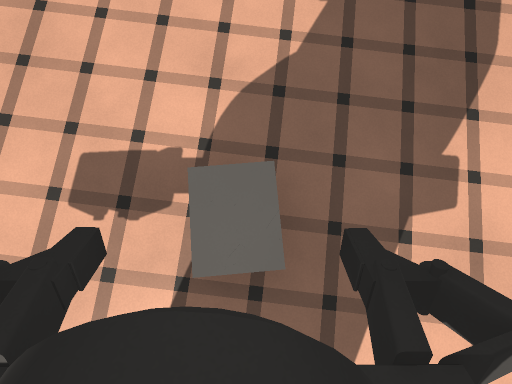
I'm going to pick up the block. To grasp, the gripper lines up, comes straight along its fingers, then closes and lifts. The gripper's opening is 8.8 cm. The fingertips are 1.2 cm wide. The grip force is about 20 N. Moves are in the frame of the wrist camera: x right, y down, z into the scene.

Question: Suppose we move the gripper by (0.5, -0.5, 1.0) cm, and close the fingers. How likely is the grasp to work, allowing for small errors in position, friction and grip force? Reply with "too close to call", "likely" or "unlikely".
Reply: likely
